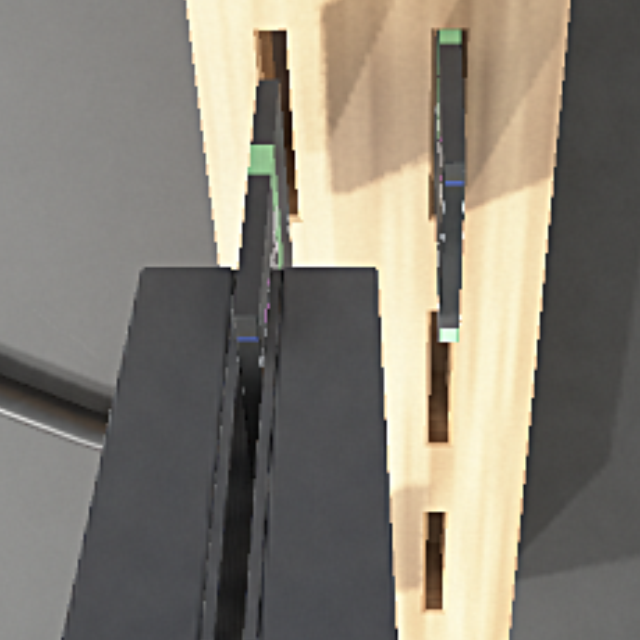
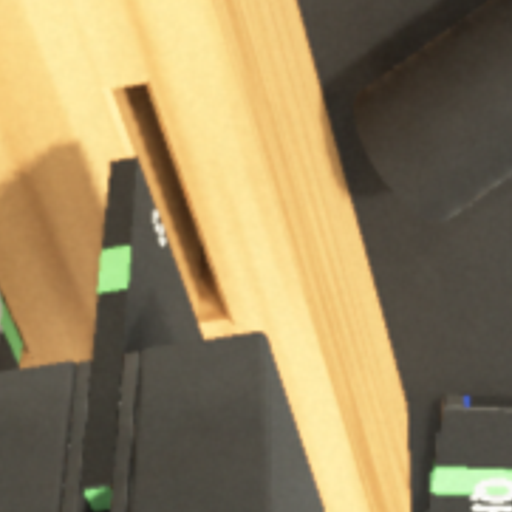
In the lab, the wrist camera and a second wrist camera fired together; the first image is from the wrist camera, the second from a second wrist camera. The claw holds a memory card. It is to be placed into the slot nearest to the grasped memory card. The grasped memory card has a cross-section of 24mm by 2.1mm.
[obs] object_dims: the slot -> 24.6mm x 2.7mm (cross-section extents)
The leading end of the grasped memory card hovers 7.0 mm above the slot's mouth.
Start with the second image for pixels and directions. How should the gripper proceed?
It's lined up and straight, so slide it straight in.
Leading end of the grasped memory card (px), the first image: (276, 174)
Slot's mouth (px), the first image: (279, 131)
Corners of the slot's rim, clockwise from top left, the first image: (258, 32), (285, 32), (298, 218), (274, 218)
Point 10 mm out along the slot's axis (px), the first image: (274, 194)
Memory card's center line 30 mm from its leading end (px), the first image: (257, 395)
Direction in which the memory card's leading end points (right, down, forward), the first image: [0.00, -0.76, 0.65]
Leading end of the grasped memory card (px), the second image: (168, 276)
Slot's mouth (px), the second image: (172, 214)
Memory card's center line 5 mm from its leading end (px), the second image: (166, 322)
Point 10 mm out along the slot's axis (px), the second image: (166, 302)
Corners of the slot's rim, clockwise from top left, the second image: (110, 93), (145, 87), (228, 322), (196, 327)
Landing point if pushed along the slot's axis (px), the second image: (172, 215)
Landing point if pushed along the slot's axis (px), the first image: (279, 130)
